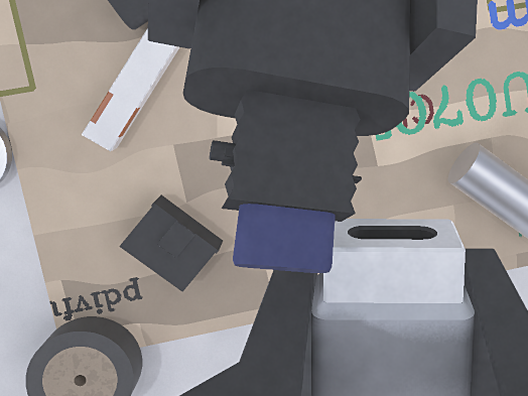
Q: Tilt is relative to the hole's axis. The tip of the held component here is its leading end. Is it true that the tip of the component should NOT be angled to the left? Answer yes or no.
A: yes
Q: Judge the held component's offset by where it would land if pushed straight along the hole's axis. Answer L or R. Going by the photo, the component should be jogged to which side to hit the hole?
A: R
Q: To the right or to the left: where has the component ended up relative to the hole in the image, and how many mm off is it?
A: To the left, 13.0 mm
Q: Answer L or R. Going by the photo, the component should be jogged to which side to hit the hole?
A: R
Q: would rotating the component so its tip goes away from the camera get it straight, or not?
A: yes
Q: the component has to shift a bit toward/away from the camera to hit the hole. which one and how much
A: away, 14.0 mm
